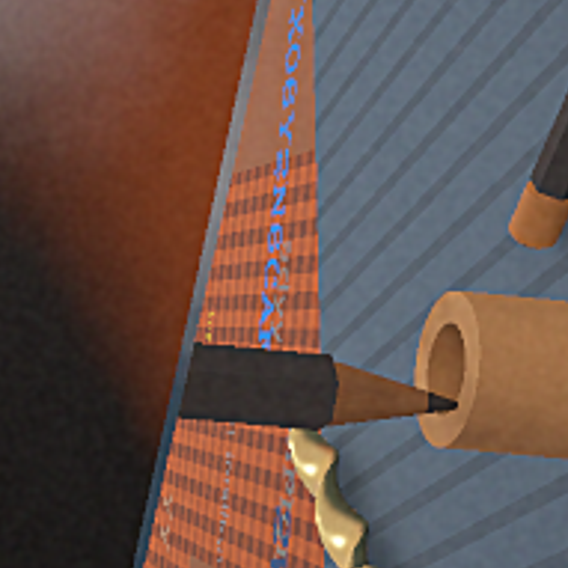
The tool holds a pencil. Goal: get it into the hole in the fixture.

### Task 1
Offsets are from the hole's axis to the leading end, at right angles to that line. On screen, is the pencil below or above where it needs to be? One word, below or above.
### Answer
below

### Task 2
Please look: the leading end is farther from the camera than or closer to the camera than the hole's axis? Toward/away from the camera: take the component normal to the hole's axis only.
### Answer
Closer

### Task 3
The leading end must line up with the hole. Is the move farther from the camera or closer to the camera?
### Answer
Farther

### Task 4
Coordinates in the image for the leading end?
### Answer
[456, 405]

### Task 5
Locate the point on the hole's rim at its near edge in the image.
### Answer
[464, 370]

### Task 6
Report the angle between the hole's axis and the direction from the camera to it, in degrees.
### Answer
68

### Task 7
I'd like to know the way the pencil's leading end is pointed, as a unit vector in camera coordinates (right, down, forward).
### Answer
[0.99, 0.09, 0.05]

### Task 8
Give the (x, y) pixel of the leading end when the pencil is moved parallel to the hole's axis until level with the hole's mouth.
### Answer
[458, 405]

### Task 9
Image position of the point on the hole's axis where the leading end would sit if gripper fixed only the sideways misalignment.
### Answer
[444, 368]
